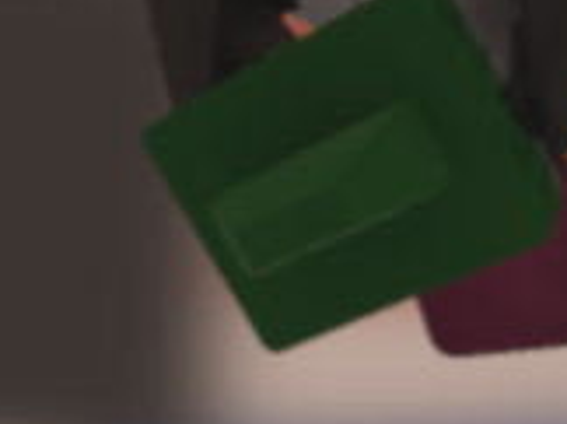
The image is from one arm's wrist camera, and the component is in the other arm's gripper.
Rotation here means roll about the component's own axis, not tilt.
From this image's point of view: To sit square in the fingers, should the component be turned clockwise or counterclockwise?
Clockwise
